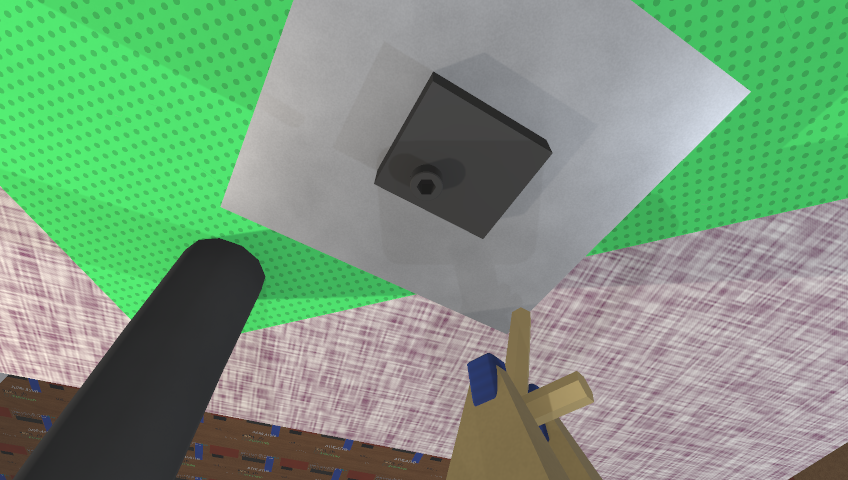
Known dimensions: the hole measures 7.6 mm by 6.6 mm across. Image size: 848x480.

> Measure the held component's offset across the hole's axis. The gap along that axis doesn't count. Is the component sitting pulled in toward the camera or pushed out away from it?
Pushed out away from the camera, 33 mm.
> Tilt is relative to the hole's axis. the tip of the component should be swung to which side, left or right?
left
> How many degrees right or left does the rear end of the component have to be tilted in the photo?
10° right.
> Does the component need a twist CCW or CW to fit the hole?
It needs a 20° twist CCW.
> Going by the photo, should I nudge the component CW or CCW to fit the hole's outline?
Nudge it 20° CCW.
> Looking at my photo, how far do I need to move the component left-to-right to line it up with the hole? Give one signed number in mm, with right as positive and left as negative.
-30 mm
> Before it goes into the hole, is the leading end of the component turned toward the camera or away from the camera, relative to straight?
away
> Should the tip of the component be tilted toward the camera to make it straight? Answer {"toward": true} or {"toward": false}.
{"toward": true}
